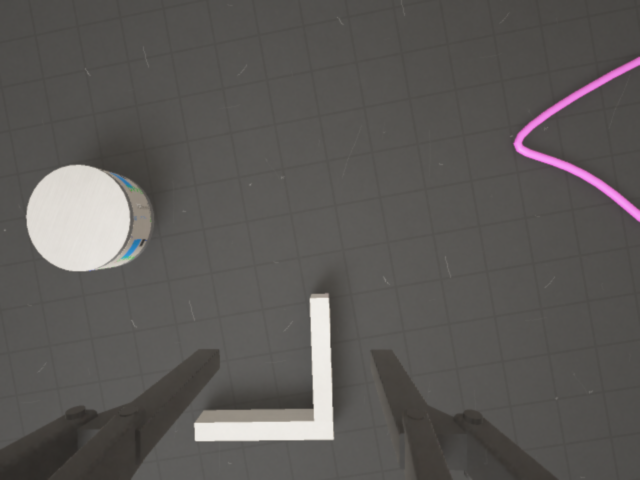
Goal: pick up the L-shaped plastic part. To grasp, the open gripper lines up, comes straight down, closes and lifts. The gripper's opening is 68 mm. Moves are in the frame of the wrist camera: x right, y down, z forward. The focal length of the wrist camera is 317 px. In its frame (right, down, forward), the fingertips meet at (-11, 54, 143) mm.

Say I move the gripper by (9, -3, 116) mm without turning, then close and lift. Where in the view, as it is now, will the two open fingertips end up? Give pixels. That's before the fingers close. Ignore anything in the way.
(275, 301) and (358, 301)

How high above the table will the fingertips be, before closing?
25 mm

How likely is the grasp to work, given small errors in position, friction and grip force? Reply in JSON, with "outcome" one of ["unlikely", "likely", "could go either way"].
{"outcome": "unlikely"}
